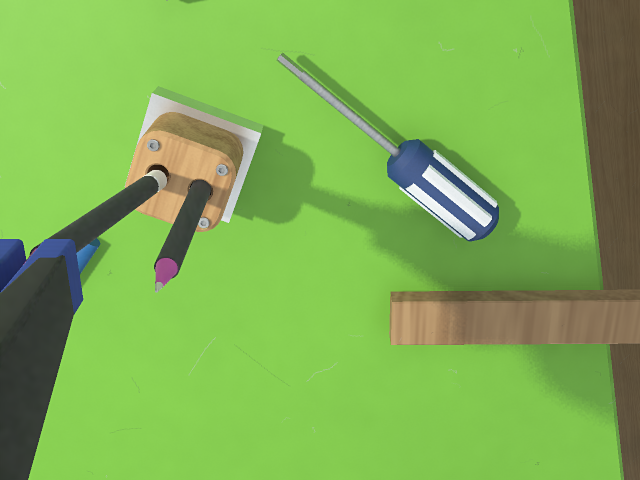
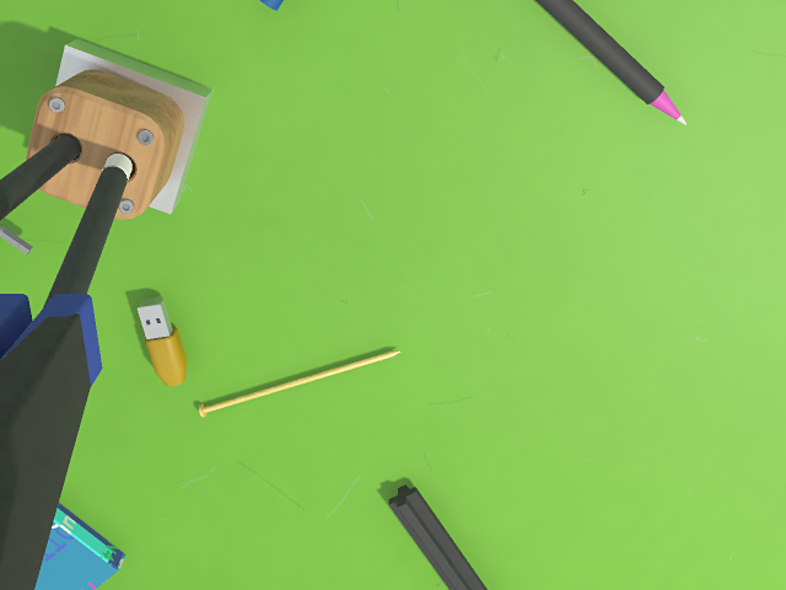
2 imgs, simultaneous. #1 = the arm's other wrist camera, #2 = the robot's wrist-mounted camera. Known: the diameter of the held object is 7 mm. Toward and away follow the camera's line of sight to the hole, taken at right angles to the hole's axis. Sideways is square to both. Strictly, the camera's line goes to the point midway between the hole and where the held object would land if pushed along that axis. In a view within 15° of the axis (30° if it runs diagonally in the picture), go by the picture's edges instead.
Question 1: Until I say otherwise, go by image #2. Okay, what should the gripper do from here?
Swing the held object's back end 6 deg left and 7 deg up in the image, pivoting on its leading end. Move the held object 1.2 mm down in the image. Then guide it straight in.
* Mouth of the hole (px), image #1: (157, 175)
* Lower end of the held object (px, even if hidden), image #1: (158, 179)
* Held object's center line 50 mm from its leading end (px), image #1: (100, 219)
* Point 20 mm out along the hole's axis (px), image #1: (145, 196)
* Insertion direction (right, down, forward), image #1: [0.01, -0.41, 0.91]
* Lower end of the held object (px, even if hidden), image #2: (119, 164)
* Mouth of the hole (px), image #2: (120, 167)
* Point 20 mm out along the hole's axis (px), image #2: (99, 189)
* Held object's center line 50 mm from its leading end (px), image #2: (85, 249)
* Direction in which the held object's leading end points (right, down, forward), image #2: [-0.09, -0.51, 0.85]
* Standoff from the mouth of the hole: 0.5 mm
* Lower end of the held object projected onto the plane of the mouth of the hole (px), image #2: (120, 163)
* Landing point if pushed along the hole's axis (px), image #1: (158, 178)

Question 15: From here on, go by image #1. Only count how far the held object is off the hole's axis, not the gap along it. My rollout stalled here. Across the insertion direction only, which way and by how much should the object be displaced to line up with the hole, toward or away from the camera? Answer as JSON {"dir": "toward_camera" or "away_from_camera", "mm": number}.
{"dir": "toward_camera", "mm": 0.9}

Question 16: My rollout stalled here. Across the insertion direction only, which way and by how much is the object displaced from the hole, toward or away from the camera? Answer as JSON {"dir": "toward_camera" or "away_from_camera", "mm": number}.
{"dir": "away_from_camera", "mm": 0.9}

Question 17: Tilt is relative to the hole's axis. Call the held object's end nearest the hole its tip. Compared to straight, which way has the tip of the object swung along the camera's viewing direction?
Away from the camera
